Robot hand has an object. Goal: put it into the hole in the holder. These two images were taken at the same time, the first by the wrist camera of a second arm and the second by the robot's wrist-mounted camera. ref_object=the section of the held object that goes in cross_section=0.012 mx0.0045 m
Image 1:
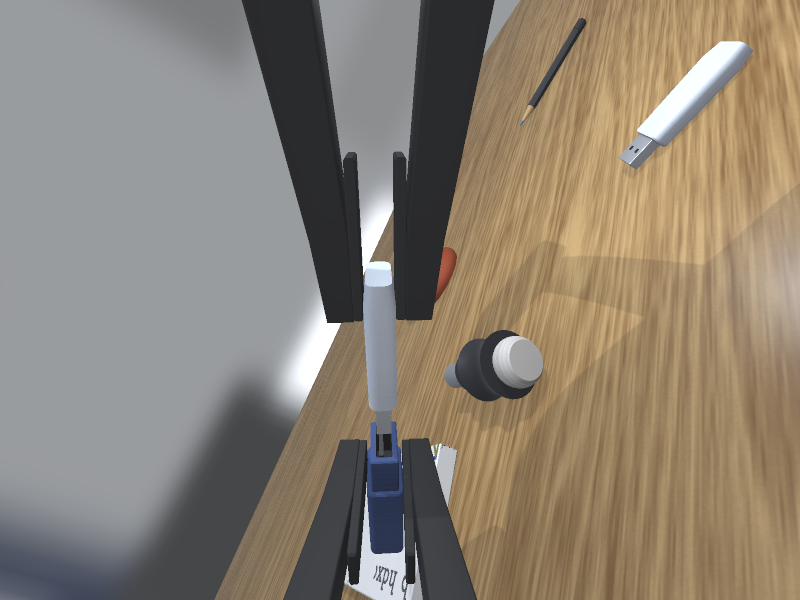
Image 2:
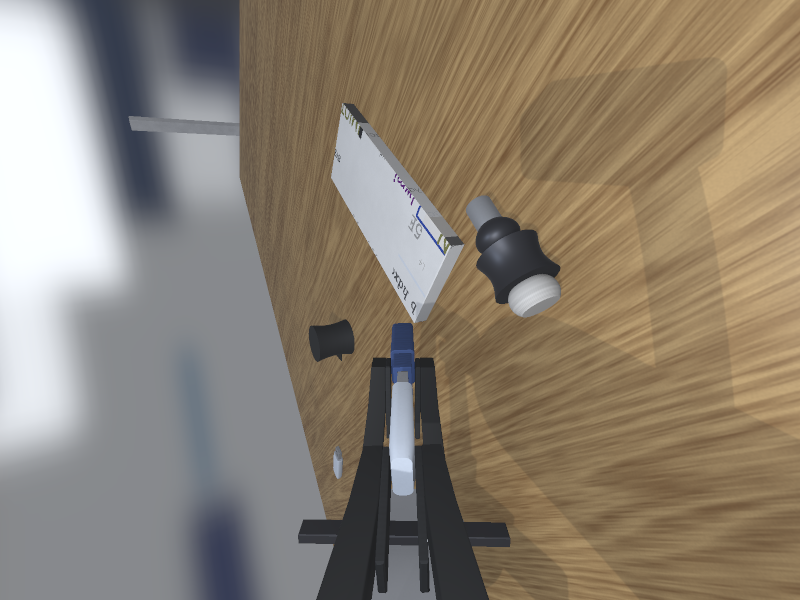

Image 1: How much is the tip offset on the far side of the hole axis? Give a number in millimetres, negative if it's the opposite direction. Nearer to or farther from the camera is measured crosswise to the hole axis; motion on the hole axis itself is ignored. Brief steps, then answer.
Image 1: tip at (383, 419), hole at (383, 440)
Image 2: tip at (403, 383), hole at (403, 383)
Let g be the gap along the axis, d the offset away from image 1's camera, and s the offset to the right in image 1
s ≈ 0.2 mm
In image 1 it looks 6.2 mm out along the axis: 0.66 g + 0.75 d = 6.2
In image 2 it looks 0.1 mm out along the axis: 0.55 g - 0.83 d - 0.04 s = 0.1
Solving: g = 5.4 mm, d = 3.5 mm
Final answer: 3.5
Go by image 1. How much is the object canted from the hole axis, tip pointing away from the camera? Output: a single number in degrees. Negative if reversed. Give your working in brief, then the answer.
If it were straight, the object would be seen about 44° from end-on
It's seen about 44° from end-on
Its back end leans 44 - 44 = 0°
Final answer: 0
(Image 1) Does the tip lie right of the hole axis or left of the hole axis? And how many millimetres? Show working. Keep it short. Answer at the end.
Tip at (383, 419), hole at (383, 440)
Gap along the axis ≈ 5.4 mm
Pushed straight in, it lands at (384, 431)
Its miss has a component of 0.6 px right
Scale that way ≈ 3.19 px/mm
Offset = 0.6 / 3.19 = 0.2 mm
Final answer: right, 0.2 mm
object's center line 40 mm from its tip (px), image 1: (379, 307)
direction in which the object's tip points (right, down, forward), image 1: [0.01, 0.88, 0.47]
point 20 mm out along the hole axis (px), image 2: (403, 411)
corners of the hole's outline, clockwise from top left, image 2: (397, 371), (407, 371), (409, 394), (398, 394)
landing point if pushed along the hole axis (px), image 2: (403, 376)
